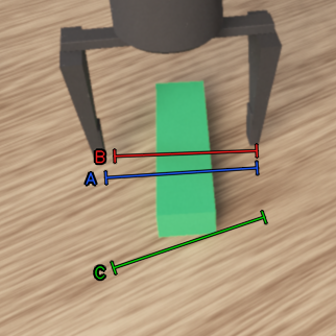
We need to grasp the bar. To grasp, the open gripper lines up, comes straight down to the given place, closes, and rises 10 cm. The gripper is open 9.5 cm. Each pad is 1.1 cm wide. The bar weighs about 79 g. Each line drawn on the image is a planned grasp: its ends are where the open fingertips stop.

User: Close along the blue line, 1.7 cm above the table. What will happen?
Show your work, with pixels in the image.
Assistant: Open fingertips: (106, 177) and (257, 167)
Way in: clear.
The fingers overlap it by 0.3 cm from their tips.
Width at the pads: 3.4 cm
Once gripped, the pads press on it head-on.
Weight: about 79 g
Center of mass: (183, 151), 2.8 cm horizontally from the middle of where it's gripped
The pads can hold that.
Answer: It's held firmly, and lifts cleanly.
